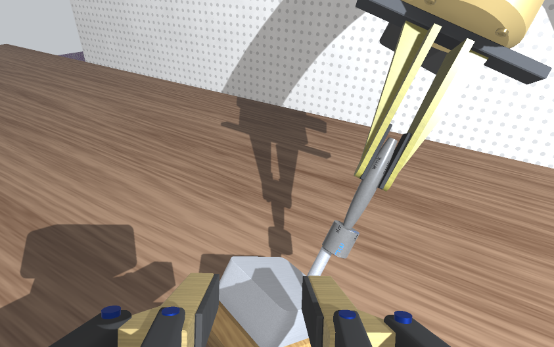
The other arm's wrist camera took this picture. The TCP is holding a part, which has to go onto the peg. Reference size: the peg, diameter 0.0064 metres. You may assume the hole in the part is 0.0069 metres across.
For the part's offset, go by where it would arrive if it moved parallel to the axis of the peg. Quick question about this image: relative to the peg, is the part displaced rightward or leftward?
It's displaced rightward.
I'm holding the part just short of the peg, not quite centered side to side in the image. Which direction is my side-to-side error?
Rightward.
